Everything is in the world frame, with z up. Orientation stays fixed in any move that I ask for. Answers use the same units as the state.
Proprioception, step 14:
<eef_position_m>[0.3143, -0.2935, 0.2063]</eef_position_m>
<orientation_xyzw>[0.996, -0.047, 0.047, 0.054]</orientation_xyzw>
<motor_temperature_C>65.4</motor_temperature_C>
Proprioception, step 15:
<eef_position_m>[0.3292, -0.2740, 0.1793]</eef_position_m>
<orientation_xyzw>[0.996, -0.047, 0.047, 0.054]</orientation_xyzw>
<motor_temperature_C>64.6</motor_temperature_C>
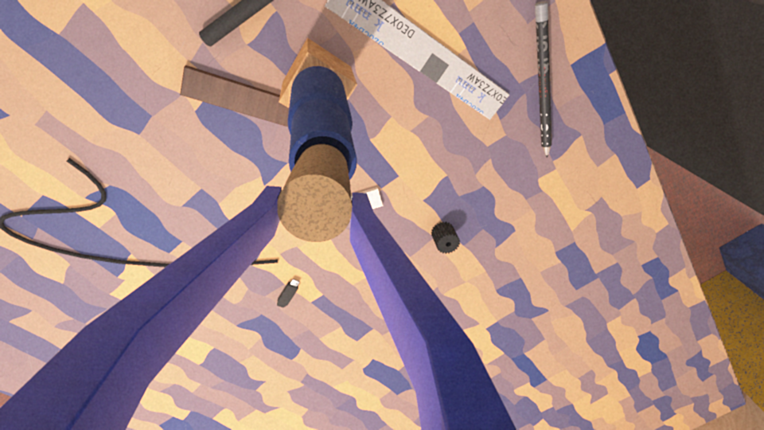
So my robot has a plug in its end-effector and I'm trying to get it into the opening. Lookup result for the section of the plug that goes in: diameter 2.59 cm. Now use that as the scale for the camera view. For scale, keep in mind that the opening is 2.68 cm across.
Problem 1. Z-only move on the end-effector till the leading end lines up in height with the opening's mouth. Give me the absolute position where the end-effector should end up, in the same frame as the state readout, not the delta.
[0.3292, -0.2740, 0.1759]
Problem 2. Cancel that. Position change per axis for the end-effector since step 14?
[0.0149, 0.0195, -0.0270]
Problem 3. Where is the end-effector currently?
[0.3292, -0.2740, 0.1793]
